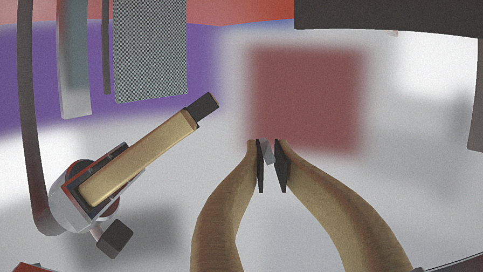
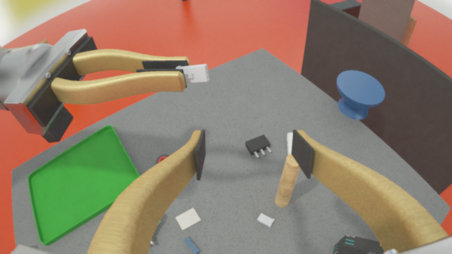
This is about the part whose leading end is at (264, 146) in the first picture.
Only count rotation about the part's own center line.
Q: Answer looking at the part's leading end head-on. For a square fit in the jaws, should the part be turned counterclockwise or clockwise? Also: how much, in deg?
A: counterclockwise, 23°

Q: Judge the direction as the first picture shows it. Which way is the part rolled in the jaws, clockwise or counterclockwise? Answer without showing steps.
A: counterclockwise

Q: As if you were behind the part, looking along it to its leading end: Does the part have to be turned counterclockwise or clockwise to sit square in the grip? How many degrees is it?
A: clockwise, 23°
